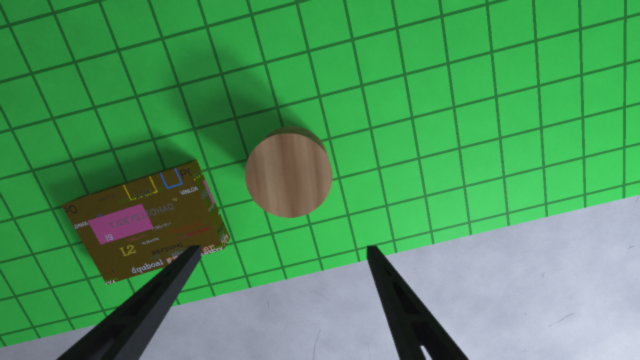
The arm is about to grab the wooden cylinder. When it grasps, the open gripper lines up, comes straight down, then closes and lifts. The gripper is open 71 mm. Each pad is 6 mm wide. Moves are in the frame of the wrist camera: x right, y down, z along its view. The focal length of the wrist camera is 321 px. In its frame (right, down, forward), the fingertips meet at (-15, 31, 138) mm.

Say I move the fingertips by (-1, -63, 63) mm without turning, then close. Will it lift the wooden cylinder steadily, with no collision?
No

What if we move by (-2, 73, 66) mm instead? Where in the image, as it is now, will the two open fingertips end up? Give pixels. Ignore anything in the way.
(236, 342) and (348, 341)

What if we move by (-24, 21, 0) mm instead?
(145, 300) and (311, 299)
